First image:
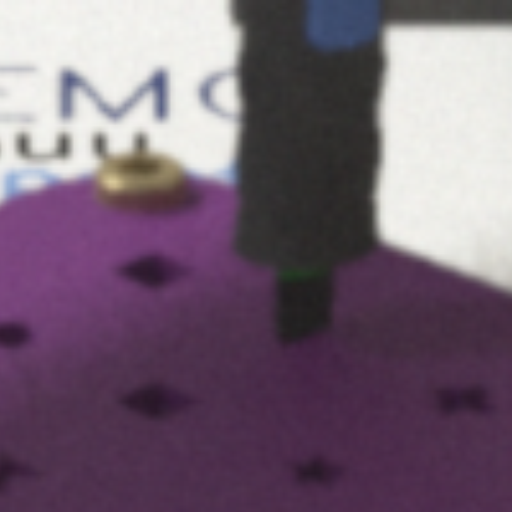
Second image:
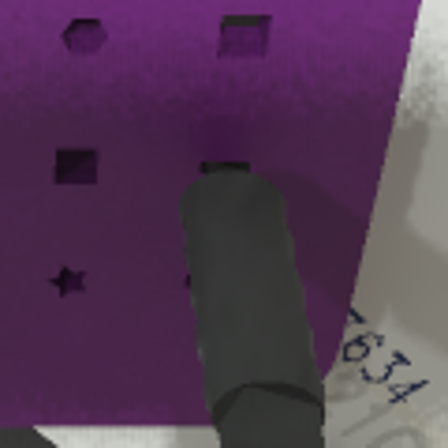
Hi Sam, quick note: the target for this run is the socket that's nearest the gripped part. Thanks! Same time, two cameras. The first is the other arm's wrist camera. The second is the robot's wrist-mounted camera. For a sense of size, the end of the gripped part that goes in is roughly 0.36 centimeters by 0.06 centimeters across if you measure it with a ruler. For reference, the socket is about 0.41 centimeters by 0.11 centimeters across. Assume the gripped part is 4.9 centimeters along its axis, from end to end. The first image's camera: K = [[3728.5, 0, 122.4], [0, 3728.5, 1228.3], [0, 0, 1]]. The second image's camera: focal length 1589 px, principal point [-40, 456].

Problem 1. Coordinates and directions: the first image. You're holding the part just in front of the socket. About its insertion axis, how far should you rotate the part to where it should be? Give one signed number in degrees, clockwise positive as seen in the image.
-20.5°
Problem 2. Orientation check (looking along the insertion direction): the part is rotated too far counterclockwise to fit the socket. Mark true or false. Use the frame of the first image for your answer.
False
